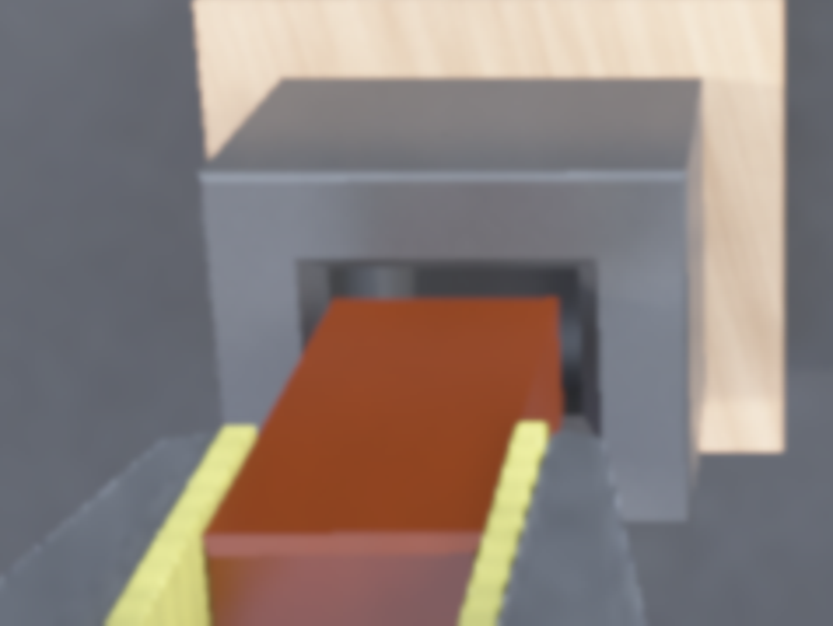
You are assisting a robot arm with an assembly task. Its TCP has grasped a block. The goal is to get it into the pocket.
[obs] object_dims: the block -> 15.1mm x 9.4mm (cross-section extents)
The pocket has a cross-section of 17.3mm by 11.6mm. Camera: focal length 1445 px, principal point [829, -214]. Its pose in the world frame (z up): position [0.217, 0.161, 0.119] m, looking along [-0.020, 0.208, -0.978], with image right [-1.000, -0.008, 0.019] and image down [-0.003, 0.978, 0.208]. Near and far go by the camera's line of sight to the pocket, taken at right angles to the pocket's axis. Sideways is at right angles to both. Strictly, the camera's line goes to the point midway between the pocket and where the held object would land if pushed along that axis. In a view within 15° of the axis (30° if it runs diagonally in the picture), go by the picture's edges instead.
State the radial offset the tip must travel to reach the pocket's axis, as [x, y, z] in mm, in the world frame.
[0.1, 0.2, 0.0]
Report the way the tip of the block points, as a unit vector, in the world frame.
[0.00, 0.00, -1.00]
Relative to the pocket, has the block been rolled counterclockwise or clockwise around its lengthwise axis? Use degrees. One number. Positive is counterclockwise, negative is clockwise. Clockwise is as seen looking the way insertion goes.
0
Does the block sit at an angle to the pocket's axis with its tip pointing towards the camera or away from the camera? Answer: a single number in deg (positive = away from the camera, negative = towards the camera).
0
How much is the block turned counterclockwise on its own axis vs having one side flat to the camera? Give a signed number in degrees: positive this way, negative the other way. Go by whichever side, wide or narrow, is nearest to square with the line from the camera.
22
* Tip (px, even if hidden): [451, 354]
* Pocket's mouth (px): [451, 356]
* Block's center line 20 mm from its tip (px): [366, 569]
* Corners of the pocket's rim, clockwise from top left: [319, 280], [574, 279], [579, 429], [330, 431]
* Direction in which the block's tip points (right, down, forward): [-0.02, -0.21, 0.98]
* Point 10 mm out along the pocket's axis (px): [413, 451]
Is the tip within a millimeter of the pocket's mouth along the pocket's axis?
Yes
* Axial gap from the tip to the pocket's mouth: 0.2 mm
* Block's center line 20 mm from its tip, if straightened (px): [365, 569]
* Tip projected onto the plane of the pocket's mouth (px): [452, 353]
